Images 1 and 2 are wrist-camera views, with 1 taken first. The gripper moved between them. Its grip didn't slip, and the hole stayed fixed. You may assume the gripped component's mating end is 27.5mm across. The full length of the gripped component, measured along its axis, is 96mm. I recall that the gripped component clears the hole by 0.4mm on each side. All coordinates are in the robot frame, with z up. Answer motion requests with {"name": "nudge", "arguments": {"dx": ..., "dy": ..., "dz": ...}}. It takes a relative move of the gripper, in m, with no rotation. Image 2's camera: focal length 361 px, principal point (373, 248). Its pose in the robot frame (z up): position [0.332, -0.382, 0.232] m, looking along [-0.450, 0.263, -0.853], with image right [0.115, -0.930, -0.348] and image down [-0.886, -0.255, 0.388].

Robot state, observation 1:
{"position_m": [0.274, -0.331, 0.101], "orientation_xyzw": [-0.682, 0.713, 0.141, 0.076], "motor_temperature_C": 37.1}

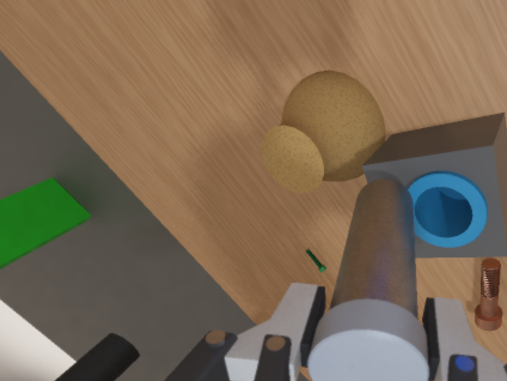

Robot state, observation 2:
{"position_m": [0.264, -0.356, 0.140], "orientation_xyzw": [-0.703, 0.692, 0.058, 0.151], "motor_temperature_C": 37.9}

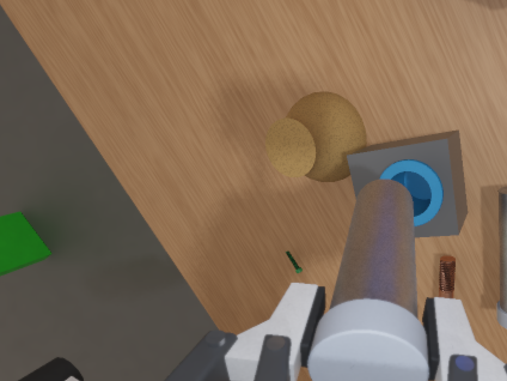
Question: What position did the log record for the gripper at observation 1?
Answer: [0.274, -0.331, 0.101]

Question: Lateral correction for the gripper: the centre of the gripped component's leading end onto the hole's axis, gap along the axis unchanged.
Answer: {"name": "nudge", "arguments": {"dx": -0.008, "dy": 0.000, "dz": 0.000}}

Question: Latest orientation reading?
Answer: [-0.703, 0.692, 0.058, 0.151]

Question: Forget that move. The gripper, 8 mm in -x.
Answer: {"name": "nudge", "arguments": {"dx": -0.008, "dy": 0.000, "dz": 0.000}}
